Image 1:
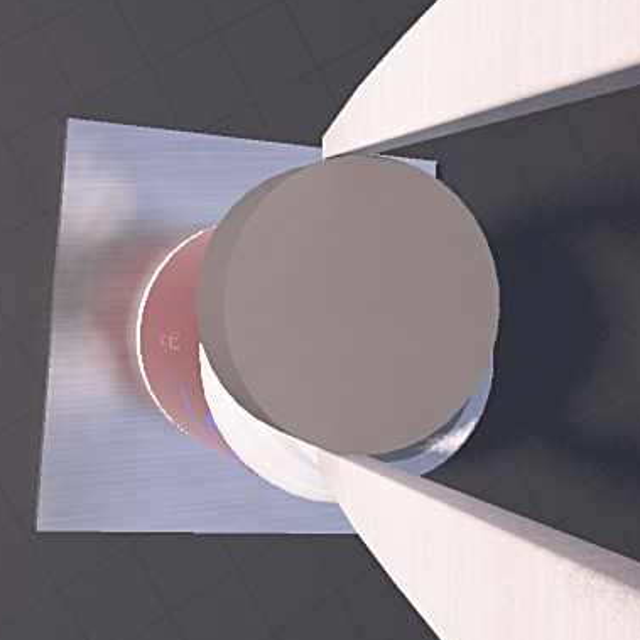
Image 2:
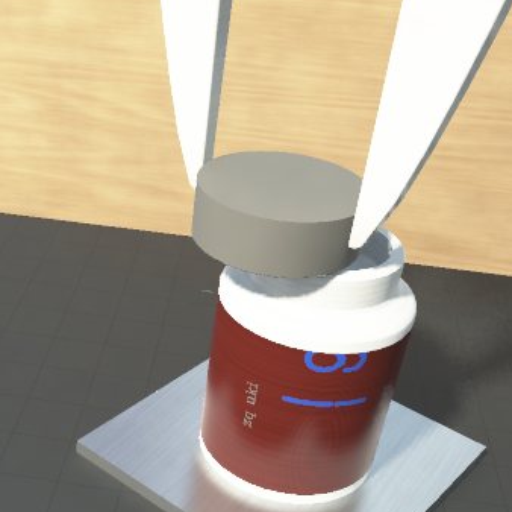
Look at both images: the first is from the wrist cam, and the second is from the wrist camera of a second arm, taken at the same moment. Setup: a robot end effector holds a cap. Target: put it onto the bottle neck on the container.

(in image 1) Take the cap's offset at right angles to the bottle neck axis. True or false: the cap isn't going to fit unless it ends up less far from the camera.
False
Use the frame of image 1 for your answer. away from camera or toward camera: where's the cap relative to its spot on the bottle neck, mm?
toward camera, 14.5 mm
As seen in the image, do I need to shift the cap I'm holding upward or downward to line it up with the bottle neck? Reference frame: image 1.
downward
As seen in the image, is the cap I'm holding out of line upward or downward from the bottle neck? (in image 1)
upward
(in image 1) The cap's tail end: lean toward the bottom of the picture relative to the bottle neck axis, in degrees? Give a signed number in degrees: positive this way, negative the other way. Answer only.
0
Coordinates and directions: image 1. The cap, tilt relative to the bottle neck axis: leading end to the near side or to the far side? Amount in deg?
0 deg
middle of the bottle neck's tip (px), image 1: (387, 360)
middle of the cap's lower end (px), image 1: (326, 301)
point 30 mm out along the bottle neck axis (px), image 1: (473, 376)
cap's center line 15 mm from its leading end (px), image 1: (361, 304)
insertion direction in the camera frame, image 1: [-0.26, 0.02, 0.97]
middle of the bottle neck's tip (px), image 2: (327, 240)
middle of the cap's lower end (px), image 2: (274, 237)
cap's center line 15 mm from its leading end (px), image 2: (282, 190)
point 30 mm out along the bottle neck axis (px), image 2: (348, 144)
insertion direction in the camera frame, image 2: [-0.05, 0.80, 0.60]
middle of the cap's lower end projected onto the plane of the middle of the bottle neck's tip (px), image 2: (274, 242)
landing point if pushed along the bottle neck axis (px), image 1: (322, 301)
